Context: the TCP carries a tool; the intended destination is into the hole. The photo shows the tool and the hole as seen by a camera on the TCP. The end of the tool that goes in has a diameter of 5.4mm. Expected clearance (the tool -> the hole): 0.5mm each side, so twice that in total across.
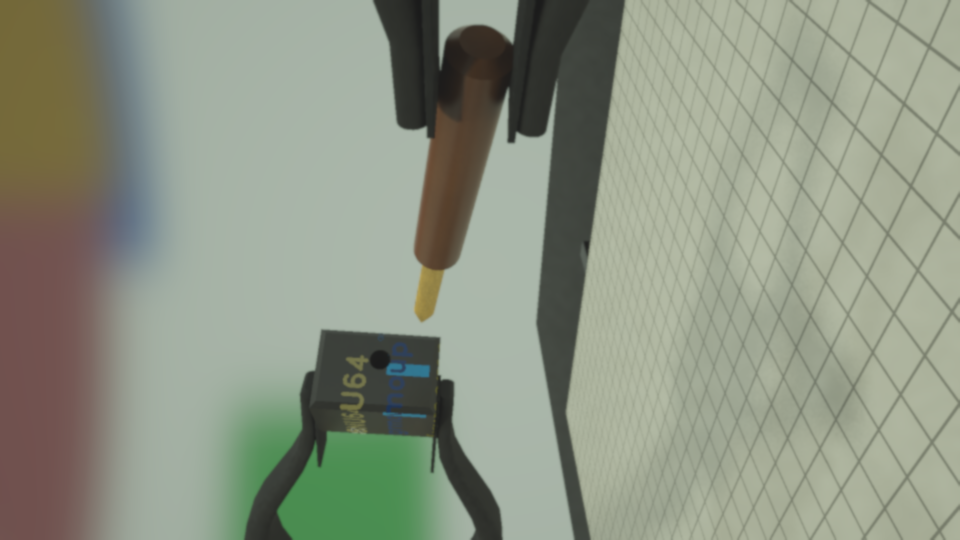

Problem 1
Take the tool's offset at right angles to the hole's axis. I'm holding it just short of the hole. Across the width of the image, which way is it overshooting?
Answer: To the right.

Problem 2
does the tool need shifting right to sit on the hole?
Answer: no

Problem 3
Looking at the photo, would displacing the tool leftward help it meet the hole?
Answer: Yes

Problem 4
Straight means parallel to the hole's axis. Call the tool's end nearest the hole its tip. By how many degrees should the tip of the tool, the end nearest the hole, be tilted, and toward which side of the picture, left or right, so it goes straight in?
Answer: 4° to the right

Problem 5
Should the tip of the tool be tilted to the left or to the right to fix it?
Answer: The tip should be tilted to the right.

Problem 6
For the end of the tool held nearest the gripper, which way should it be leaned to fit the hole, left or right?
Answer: left
